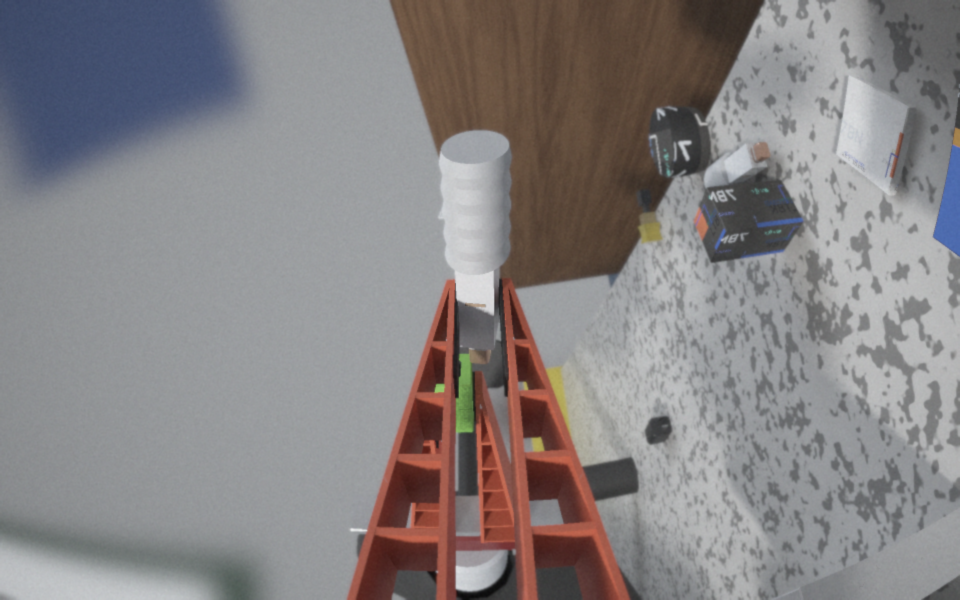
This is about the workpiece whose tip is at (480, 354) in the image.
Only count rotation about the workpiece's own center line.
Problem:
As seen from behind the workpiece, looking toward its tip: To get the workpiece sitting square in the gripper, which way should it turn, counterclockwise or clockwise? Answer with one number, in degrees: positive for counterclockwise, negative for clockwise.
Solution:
9.3
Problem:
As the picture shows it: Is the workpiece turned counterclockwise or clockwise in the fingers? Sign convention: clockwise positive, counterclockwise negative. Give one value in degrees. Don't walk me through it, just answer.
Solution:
9.3
